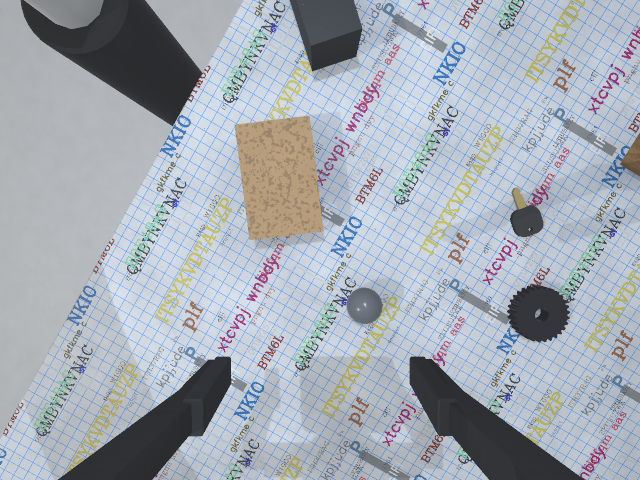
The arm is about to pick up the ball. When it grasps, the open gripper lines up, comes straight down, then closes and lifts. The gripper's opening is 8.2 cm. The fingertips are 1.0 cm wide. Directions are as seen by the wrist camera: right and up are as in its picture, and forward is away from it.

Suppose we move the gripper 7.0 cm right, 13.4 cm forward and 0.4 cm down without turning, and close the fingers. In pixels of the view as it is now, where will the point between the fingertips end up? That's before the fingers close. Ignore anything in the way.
(401, 314)

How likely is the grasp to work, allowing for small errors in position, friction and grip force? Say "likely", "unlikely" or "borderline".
unlikely

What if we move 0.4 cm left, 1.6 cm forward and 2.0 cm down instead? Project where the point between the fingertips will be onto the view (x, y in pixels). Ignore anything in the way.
(312, 397)

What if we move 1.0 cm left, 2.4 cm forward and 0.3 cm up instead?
(301, 346)

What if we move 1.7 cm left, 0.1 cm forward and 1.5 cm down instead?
(283, 401)

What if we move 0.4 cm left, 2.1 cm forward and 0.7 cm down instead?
(312, 368)

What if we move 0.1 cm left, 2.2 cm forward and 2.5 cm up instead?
(318, 306)

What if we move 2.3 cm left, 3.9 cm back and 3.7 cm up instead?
(253, 308)

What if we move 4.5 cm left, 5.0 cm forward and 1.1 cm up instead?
(246, 320)

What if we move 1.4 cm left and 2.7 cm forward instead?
(294, 350)
